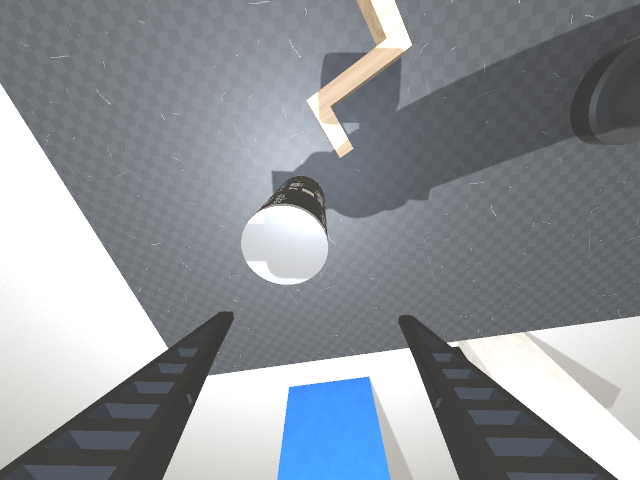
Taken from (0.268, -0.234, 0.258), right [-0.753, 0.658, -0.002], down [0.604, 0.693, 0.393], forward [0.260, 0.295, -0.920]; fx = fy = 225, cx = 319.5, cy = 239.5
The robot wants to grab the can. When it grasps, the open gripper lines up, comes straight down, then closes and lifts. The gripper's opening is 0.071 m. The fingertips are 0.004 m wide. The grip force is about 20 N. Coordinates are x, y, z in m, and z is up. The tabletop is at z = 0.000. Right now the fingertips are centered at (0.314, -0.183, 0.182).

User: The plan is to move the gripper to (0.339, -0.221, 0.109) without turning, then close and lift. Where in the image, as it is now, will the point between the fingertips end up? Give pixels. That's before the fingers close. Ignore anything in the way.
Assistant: (256, 230)

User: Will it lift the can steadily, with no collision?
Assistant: No
